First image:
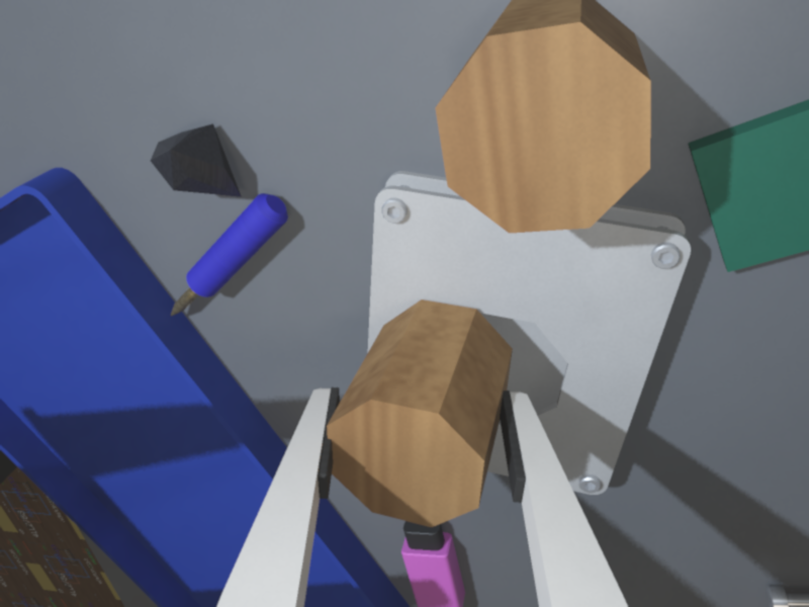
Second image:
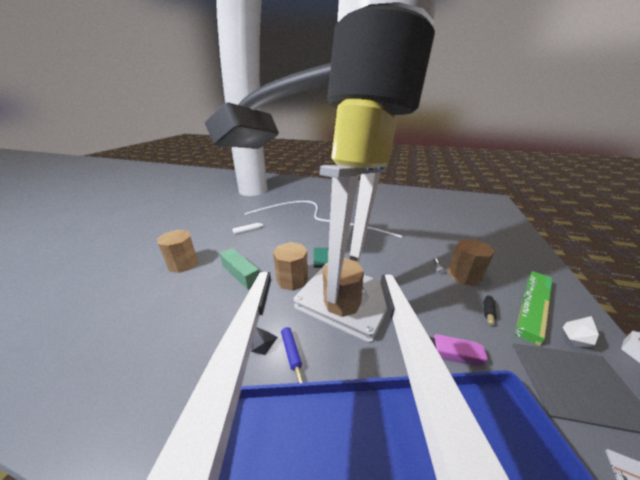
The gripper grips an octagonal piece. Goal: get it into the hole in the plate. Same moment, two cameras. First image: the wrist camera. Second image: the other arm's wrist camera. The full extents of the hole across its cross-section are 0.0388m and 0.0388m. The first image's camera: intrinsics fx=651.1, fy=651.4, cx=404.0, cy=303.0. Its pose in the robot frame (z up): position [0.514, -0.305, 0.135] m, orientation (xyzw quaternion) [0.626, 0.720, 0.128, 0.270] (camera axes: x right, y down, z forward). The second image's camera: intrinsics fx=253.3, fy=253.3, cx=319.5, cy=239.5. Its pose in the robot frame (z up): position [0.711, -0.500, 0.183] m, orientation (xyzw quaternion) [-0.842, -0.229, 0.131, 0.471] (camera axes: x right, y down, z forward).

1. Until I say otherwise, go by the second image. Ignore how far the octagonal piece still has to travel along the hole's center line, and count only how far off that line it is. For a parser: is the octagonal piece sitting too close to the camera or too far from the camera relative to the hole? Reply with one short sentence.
It is too close to the camera.
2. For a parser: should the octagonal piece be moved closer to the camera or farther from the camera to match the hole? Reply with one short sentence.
It should be moved farther from the camera.
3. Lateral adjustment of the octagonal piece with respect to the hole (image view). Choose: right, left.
Right
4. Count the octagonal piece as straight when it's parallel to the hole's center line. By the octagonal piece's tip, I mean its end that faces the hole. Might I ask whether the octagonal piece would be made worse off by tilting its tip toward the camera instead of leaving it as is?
No
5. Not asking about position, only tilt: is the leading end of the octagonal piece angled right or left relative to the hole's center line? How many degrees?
1° right
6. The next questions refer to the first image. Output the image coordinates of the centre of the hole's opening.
(494, 372)
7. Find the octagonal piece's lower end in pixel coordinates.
(445, 358)
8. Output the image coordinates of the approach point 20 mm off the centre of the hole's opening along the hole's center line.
(486, 418)
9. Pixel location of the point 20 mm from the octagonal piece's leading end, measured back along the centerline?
(427, 402)
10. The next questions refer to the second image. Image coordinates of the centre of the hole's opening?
(350, 295)
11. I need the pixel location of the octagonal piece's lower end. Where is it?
(342, 302)
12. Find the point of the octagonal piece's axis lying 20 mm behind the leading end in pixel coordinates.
(342, 288)
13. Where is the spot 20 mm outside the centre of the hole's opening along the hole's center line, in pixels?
(351, 281)
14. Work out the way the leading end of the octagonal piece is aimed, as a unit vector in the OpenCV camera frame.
[0.03, 0.83, 0.56]
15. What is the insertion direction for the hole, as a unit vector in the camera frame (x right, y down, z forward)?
[0.01, 0.85, 0.52]
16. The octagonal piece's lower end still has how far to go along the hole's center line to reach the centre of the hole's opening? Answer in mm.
1.1 mm
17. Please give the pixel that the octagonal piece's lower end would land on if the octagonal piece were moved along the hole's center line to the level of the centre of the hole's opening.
(342, 302)
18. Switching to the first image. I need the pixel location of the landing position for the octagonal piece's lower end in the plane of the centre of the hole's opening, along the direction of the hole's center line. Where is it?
(445, 356)
